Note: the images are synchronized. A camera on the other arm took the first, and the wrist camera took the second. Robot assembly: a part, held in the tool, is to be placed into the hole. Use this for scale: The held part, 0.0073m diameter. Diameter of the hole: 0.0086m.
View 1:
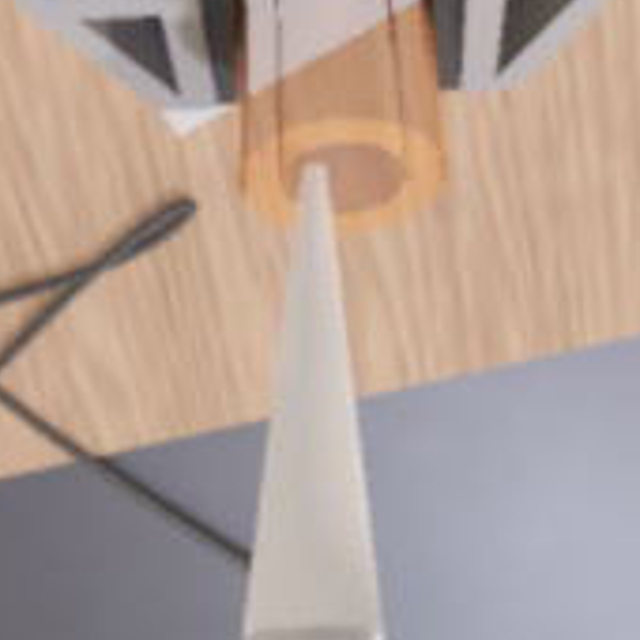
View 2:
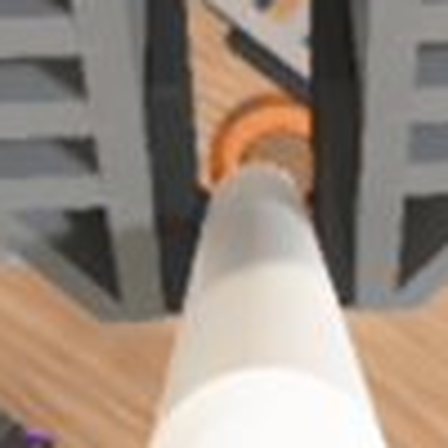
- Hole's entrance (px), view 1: (343, 179)
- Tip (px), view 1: (313, 169)
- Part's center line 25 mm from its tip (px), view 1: (313, 573)
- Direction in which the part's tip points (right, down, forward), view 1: [-0.03, -0.79, 0.62]
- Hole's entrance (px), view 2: (281, 172)
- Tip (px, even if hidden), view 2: (255, 177)
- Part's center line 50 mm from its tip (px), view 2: (257, 243)
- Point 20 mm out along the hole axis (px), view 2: (281, 178)
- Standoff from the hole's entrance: 0 mm
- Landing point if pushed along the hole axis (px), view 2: (255, 177)
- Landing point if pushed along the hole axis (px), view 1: (313, 166)

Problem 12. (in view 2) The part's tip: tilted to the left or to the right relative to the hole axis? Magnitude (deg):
Left, 1°

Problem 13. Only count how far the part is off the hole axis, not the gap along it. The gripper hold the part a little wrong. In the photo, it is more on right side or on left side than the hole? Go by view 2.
Left side

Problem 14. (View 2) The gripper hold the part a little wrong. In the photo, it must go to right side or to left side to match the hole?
Right side

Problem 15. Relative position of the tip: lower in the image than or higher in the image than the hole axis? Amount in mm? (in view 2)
0 mm

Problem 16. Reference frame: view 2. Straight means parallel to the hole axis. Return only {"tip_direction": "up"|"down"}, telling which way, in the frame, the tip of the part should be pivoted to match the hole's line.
{"tip_direction": "down"}

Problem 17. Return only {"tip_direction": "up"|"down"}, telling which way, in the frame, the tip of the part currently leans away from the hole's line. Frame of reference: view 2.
{"tip_direction": "up"}

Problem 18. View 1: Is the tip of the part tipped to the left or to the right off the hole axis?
Right

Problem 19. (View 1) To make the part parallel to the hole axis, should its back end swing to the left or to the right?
Right
